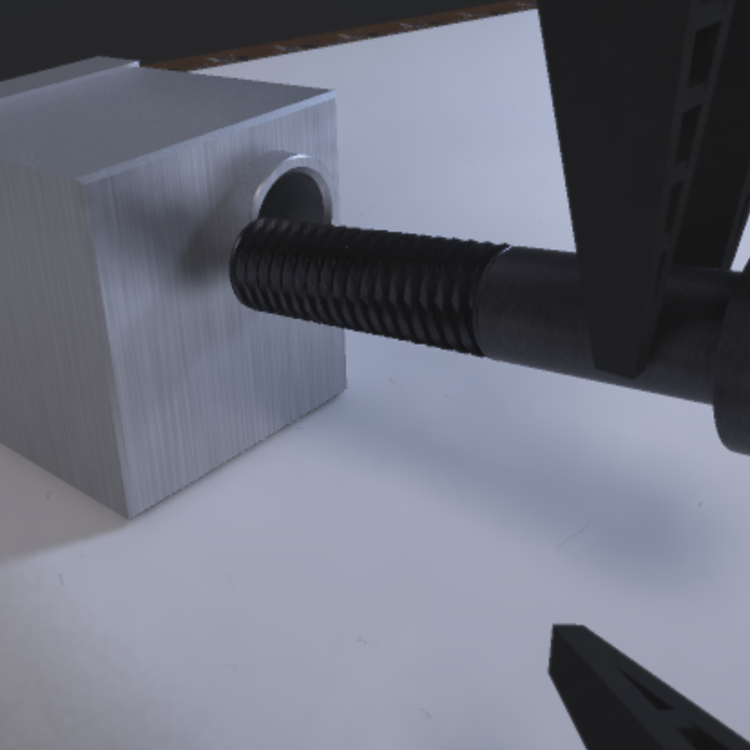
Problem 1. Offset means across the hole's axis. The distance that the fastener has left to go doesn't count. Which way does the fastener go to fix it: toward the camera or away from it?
Away from the camera, 8.5 mm.
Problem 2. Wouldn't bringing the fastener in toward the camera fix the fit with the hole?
No
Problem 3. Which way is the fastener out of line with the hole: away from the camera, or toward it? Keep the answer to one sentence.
It is out of line toward the camera.
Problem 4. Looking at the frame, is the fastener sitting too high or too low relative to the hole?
Too low
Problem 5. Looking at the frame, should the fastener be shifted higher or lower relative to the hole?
Higher
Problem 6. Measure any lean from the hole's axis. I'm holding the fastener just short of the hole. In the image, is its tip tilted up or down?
Down
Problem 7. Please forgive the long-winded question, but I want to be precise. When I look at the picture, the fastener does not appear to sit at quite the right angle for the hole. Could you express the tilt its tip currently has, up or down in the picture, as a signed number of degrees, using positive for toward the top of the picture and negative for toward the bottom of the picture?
-5.1°
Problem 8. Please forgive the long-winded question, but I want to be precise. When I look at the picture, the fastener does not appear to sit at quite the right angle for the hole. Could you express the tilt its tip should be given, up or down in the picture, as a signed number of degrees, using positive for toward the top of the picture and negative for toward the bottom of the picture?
+5.1°
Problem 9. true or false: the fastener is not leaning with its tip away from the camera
false
